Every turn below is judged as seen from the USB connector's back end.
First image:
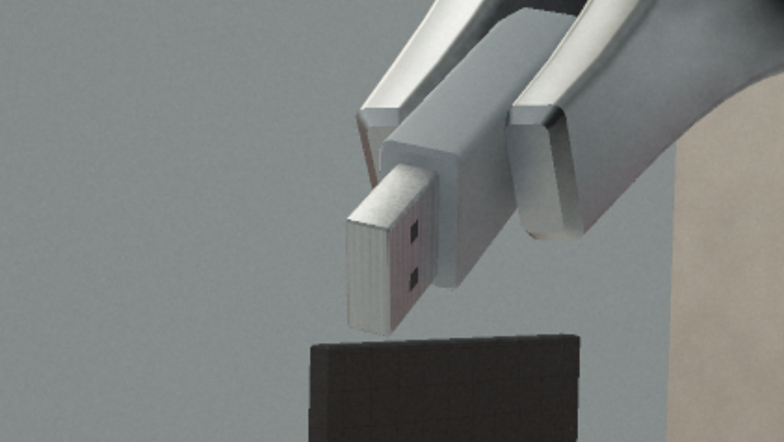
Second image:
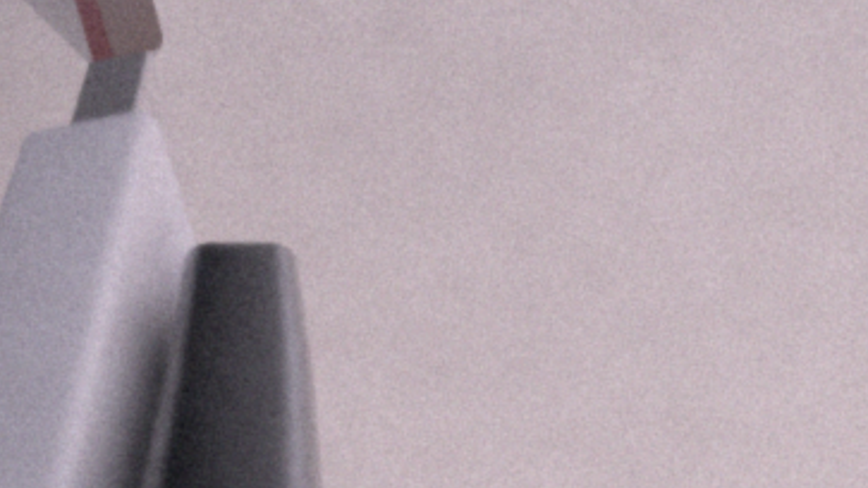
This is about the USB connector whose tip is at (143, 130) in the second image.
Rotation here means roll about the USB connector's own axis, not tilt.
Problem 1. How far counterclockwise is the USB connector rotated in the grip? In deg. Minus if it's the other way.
12.5
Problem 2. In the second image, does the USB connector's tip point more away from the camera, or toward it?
Away
